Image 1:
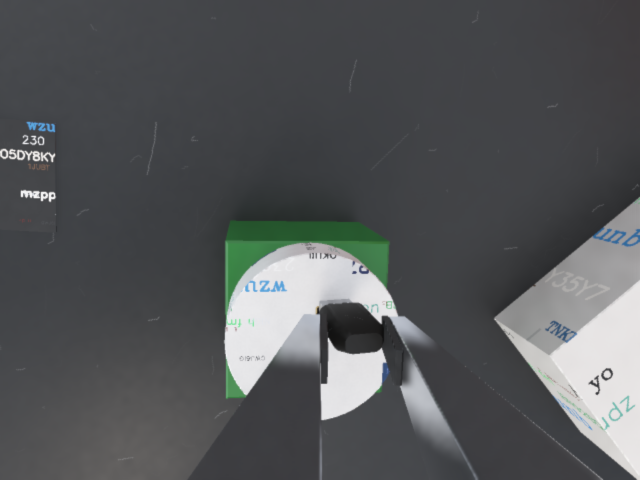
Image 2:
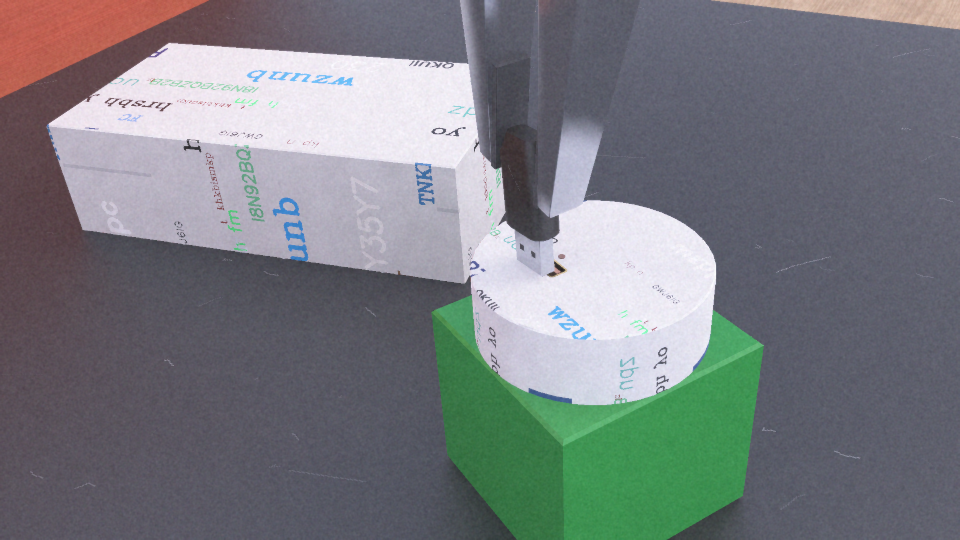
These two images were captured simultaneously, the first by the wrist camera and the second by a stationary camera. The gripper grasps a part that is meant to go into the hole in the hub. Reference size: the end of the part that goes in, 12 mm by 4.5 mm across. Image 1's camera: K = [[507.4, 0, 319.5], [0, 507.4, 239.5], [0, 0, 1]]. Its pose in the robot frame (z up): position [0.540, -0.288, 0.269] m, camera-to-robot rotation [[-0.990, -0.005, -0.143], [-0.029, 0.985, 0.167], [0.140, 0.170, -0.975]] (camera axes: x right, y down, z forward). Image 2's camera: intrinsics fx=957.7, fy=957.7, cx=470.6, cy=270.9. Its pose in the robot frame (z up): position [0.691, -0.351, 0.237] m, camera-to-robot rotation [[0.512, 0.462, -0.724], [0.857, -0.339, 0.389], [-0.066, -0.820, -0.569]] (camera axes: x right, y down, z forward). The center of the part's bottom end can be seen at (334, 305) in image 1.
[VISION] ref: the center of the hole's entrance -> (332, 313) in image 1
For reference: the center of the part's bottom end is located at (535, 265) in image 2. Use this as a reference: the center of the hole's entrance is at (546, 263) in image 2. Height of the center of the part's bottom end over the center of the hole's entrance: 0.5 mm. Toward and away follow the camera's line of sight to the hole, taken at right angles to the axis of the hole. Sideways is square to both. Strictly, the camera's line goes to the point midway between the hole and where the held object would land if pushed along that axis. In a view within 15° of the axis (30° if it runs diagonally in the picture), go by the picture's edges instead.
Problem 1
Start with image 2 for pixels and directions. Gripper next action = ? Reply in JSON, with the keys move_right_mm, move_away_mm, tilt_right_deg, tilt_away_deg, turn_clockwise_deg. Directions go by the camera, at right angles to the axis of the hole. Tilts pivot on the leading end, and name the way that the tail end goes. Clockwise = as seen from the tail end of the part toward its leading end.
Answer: {"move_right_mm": 2.9, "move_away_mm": 1.6, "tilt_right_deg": 2, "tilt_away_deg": -3, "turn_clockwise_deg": 2}
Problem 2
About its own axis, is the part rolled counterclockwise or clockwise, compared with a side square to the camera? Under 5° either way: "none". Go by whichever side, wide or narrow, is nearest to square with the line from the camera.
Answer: Counterclockwise
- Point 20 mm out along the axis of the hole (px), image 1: (342, 331)
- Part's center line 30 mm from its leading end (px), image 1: (355, 332)
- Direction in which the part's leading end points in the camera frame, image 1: [-0.20, -0.17, 0.97]
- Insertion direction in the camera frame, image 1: [-0.14, -0.17, 0.98]
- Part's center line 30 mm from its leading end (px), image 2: (528, 168)
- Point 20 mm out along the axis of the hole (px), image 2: (544, 201)
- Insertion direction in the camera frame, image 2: [0.07, 0.82, 0.57]
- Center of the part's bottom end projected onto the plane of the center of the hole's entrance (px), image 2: (535, 267)
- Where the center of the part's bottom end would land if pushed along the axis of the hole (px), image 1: (333, 304)
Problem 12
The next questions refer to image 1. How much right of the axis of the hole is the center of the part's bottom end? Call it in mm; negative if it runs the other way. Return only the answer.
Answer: 2
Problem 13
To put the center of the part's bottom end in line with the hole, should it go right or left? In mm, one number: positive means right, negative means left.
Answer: -2
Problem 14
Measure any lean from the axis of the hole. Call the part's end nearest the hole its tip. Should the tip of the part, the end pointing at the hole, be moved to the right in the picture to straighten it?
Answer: Yes
